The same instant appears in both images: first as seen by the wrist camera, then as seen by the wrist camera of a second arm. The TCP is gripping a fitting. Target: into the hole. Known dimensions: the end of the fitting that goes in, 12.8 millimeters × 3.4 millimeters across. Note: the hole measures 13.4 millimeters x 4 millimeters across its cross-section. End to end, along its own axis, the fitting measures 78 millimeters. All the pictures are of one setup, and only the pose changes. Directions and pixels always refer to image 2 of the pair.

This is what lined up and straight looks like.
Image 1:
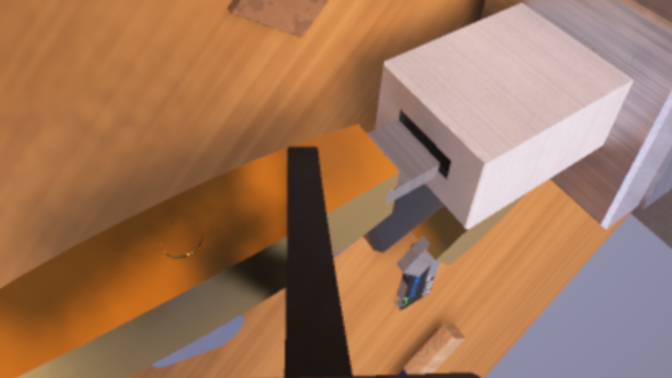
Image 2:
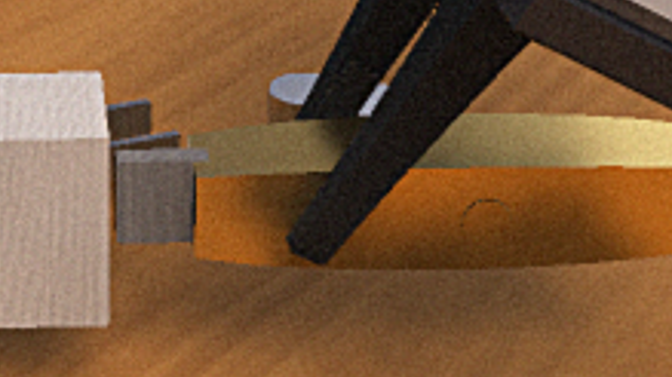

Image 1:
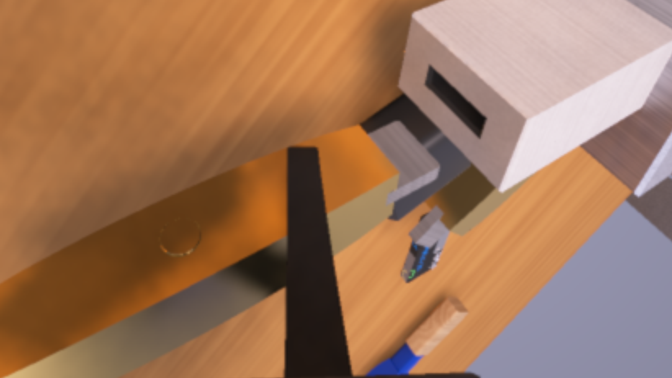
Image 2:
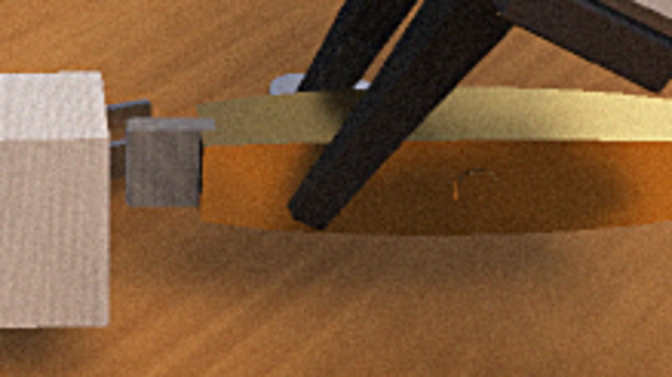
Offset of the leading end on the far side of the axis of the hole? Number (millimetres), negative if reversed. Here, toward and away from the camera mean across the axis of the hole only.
+13.0
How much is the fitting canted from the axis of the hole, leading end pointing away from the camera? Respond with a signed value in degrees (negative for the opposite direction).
0
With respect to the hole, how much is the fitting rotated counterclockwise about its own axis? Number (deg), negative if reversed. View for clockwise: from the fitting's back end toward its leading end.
+2
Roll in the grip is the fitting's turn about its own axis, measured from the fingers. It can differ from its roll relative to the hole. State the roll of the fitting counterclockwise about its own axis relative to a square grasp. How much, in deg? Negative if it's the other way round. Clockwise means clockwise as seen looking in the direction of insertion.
0
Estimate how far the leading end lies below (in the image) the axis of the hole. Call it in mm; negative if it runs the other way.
-4.8
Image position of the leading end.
[126, 162]
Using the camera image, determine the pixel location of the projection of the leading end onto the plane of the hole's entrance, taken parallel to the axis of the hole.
[100, 163]
